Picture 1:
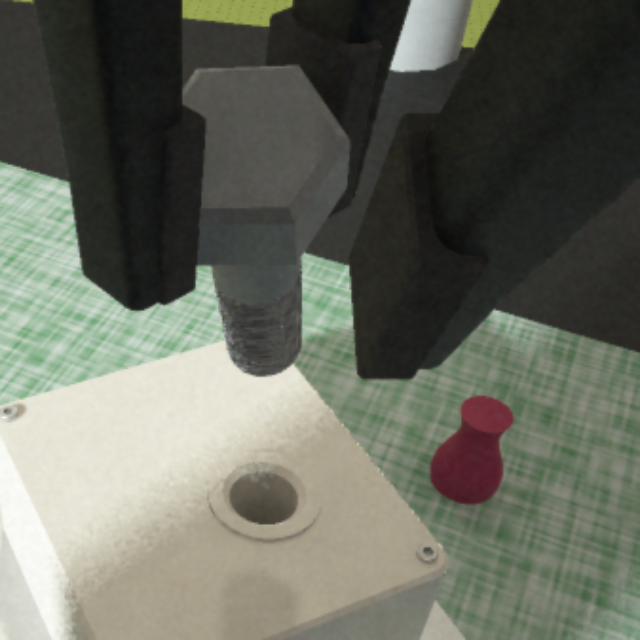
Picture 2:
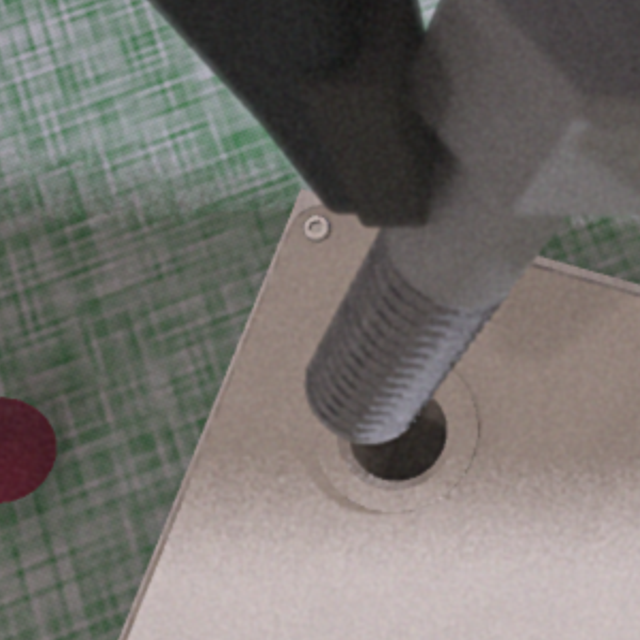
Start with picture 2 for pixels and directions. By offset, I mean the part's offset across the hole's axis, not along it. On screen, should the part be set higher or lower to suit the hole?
higher
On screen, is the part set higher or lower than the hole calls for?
lower
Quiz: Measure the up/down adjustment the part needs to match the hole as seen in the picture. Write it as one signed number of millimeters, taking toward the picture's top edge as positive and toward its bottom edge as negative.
+4.4 mm
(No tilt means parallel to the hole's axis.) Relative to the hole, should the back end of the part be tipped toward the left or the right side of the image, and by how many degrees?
Toward the left side, 24 degrees
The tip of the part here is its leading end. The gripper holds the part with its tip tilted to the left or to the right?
The tip is tilted to the left.
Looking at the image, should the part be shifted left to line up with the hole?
Yes
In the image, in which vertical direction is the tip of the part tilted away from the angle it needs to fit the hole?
Down
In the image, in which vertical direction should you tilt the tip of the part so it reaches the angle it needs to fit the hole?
Up
